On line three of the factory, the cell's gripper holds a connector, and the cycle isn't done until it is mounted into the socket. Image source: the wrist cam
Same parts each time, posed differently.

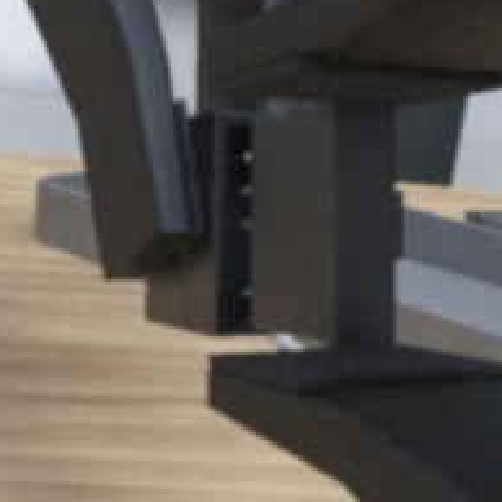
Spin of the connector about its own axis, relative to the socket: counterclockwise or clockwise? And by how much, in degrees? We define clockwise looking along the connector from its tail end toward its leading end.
0°
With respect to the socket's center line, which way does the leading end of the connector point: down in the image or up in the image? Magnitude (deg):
0°
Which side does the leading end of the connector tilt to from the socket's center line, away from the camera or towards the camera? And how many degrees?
0°
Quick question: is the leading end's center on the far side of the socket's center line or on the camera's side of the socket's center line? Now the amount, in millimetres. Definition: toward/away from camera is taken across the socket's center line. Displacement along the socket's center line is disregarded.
0.0 mm
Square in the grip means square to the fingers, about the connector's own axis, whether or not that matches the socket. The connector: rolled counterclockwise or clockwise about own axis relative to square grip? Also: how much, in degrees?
0°
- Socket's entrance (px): [253, 224]
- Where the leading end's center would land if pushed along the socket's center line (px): [253, 224]

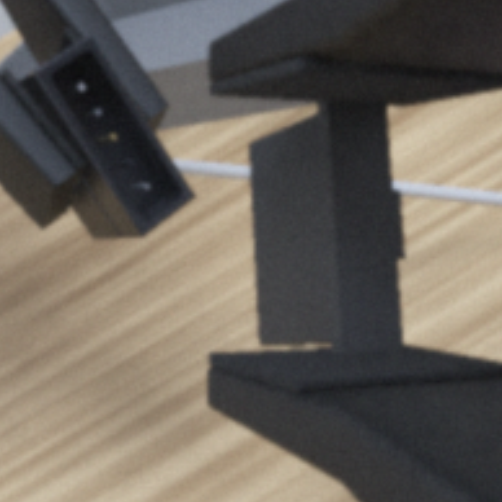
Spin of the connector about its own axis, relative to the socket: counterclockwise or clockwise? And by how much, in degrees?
35° clockwise
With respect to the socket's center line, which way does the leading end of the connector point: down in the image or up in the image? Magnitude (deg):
6° down
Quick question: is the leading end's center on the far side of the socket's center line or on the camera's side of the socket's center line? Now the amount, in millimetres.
7.5 mm to the far side
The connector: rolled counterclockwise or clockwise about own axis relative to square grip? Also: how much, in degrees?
0°
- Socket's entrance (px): [118, 136]
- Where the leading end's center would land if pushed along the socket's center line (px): [183, 243]

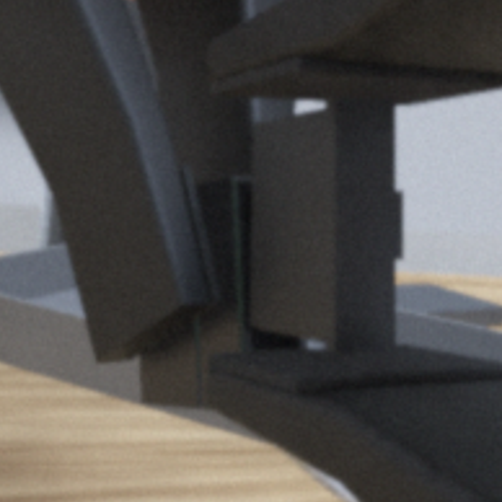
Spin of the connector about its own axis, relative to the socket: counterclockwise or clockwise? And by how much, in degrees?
0°
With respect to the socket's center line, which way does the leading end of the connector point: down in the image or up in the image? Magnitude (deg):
5° up
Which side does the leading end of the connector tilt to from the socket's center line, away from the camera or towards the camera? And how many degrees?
11° away
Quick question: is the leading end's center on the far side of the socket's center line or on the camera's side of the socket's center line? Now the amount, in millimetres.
0.0 mm
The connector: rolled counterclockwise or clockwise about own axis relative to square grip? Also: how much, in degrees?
0°
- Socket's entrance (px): [274, 292]
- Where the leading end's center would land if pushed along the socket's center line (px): [266, 225]

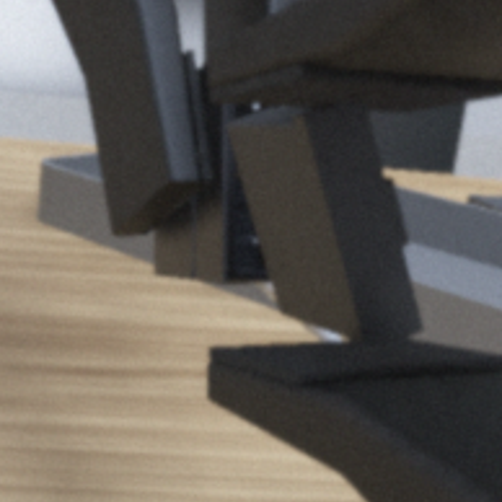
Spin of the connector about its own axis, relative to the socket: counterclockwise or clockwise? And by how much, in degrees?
20° counterclockwise
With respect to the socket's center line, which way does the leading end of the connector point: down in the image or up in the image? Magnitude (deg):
5° up
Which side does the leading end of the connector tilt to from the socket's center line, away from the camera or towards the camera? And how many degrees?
1° away
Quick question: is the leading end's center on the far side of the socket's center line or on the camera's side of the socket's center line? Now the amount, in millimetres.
1.6 mm to the camera's side
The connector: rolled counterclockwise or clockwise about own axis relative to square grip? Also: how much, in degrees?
20° counterclockwise
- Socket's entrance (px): [261, 172]
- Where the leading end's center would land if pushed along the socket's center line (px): [252, 212]

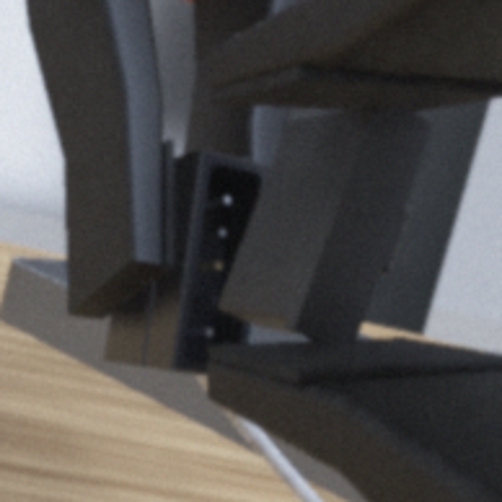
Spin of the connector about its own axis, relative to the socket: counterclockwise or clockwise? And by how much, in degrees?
13° clockwise
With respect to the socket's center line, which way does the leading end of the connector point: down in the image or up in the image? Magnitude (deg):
4° up
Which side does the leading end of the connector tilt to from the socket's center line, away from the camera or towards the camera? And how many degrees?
2° away
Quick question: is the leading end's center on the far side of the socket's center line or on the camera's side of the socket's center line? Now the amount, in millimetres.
2.8 mm to the far side
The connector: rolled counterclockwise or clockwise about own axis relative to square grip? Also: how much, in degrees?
23° clockwise
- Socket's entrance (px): [224, 265]
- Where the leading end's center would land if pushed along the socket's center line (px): [240, 227]

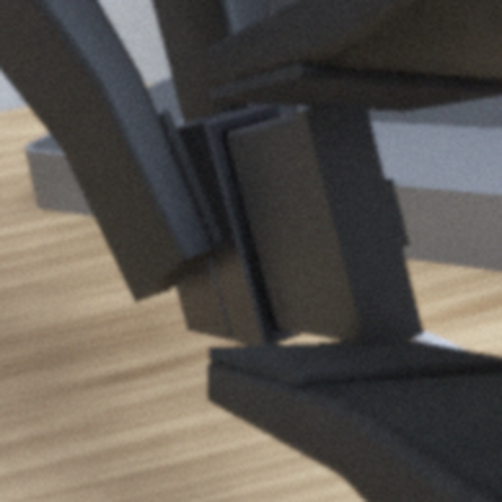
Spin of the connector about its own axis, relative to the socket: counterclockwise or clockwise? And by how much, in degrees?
0°
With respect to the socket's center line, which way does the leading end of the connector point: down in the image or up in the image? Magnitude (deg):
0°
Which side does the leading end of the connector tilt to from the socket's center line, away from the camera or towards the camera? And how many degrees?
0°
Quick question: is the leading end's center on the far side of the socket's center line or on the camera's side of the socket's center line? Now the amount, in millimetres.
0.2 mm to the far side
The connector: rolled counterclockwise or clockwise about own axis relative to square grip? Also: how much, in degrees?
17° counterclockwise
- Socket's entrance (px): [273, 224]
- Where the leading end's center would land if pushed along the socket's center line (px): [275, 224]

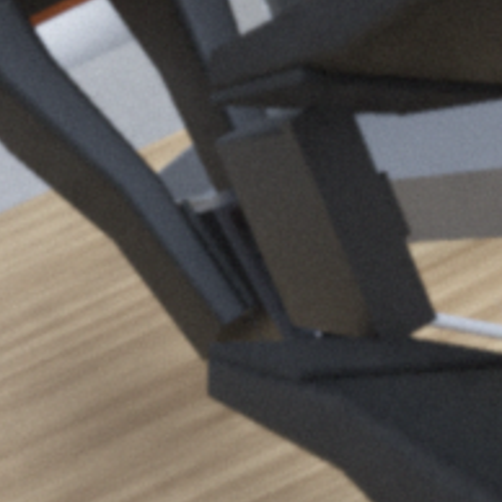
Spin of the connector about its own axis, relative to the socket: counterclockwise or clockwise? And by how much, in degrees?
2° clockwise
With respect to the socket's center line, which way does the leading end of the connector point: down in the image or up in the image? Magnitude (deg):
5° up
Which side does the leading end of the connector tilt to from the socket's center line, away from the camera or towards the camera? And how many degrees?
8° towards
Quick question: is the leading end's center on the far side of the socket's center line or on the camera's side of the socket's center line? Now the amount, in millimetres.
7.6 mm to the camera's side
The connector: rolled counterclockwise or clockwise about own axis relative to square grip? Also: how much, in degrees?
26° counterclockwise
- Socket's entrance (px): [293, 280]
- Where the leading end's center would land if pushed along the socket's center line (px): [233, 232]

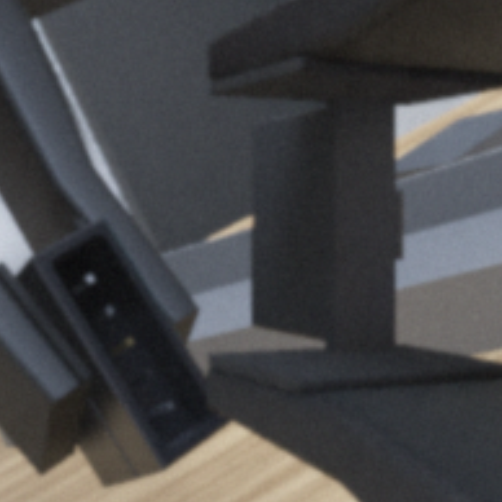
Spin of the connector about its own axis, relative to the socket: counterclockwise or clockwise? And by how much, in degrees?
28° clockwise
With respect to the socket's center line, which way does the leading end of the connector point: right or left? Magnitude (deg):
4° left
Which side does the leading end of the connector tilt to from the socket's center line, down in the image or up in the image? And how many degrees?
18° up
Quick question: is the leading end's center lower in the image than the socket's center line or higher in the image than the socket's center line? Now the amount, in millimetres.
14.1 mm higher
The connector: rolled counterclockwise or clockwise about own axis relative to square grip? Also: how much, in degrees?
0°
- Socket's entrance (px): [134, 339]
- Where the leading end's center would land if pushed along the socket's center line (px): [262, 234]
